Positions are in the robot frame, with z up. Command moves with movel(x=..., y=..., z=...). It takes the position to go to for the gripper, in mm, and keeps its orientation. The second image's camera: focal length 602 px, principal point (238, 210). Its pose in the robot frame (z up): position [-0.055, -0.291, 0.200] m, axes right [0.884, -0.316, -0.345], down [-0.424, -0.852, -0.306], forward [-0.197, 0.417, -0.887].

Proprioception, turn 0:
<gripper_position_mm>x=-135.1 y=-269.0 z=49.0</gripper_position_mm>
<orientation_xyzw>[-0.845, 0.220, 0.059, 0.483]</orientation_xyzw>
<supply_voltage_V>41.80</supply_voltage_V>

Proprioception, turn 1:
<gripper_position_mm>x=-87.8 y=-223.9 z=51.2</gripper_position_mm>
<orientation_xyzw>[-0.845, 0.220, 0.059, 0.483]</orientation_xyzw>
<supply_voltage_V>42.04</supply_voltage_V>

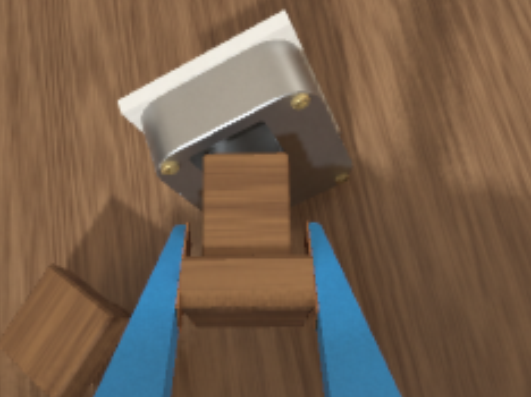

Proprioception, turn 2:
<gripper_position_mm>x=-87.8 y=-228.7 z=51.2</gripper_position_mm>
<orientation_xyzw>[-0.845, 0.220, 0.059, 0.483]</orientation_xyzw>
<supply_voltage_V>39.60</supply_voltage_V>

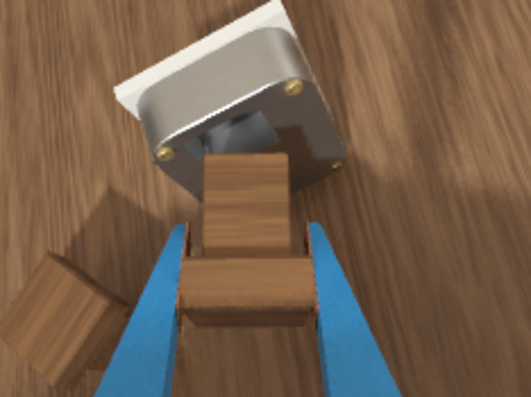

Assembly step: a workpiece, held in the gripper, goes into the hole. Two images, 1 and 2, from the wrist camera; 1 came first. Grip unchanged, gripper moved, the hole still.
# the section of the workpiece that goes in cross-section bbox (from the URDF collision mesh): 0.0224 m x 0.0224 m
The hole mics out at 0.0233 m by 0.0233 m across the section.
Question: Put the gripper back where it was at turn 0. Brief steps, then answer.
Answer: Now at x=-87.8 y=-228.7 z=51.2
Move by x=-47.3 y=-40.3 z=-2.2
x: -87.8 - 47.3 = -135.1
y: -228.7 - 40.3 = -269.0
z: 51.2 - 2.2 = 49.0
Answer: movel(x=-135.1, y=-269.0, z=49.0)
